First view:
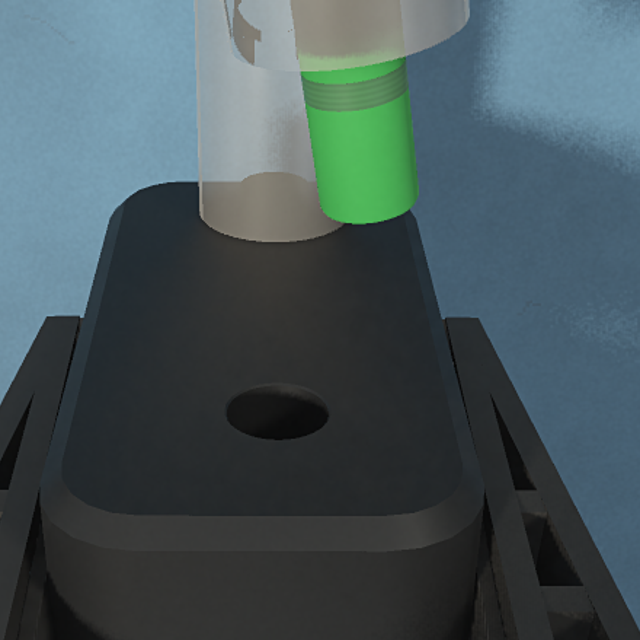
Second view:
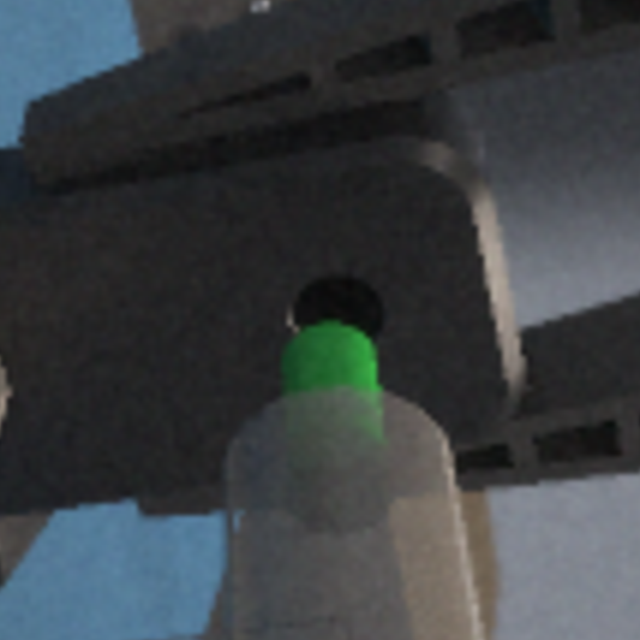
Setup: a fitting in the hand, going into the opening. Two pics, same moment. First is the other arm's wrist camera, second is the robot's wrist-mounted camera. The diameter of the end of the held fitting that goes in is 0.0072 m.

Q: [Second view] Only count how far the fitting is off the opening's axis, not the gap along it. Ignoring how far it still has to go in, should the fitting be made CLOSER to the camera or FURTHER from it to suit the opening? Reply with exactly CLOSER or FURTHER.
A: FURTHER
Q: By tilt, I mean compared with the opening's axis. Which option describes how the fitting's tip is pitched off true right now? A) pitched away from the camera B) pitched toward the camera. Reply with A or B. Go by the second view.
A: B
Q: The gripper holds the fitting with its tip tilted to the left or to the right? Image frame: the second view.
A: The tip is tilted to the left.
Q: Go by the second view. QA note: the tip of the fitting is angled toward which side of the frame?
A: Left
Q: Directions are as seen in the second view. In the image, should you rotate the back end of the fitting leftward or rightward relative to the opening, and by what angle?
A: Leftward, 4°
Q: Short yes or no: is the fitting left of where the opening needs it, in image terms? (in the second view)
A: Yes
